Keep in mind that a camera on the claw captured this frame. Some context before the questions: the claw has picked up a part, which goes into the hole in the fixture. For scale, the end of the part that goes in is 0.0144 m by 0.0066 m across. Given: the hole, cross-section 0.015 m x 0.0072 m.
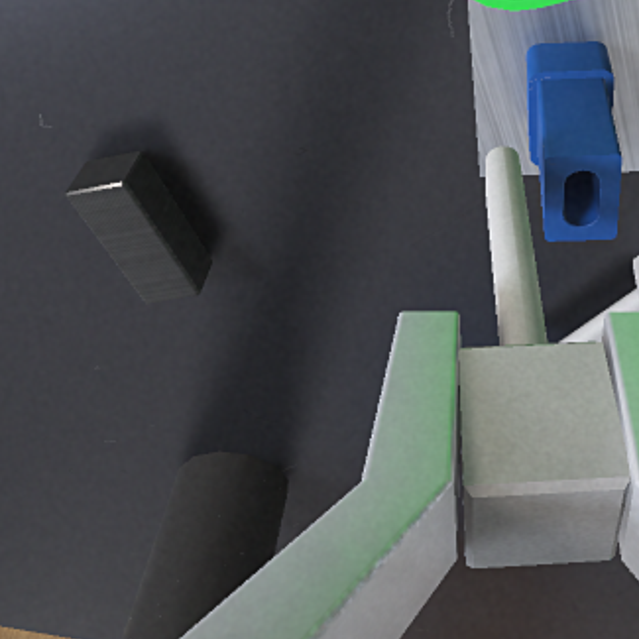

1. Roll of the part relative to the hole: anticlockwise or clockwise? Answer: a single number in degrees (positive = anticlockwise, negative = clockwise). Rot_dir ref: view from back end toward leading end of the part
-3
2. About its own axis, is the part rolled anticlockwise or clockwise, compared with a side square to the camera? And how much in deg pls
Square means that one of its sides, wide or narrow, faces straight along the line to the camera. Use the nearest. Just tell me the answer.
clockwise, 6°
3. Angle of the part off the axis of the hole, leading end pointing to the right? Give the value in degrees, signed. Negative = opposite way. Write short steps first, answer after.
Leading end at (502, 173)
50 mm back along its center line: (528, 393)
If it were straight, that would be at (506, 393)
The difference has a component of 21.7 px to the right
At about 6.85 px/mm, that's 21.7 / 6.85 = 3.2 mm
Its back end leans asin(3.2 / 50) = 4° that way, so its leading end points to the left
=> -4
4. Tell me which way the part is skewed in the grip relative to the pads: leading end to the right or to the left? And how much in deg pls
left, 3°
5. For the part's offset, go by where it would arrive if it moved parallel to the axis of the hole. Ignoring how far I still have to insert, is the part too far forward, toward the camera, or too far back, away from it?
It's too far forward.
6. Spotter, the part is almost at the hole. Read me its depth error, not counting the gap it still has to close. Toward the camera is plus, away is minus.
+8.8 mm
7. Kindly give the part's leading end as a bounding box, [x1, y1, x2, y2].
[485, 145, 519, 201]
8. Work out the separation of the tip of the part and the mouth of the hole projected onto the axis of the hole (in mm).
0.3 mm
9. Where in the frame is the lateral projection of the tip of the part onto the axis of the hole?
(582, 201)
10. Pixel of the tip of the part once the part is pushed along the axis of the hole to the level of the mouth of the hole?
(502, 172)
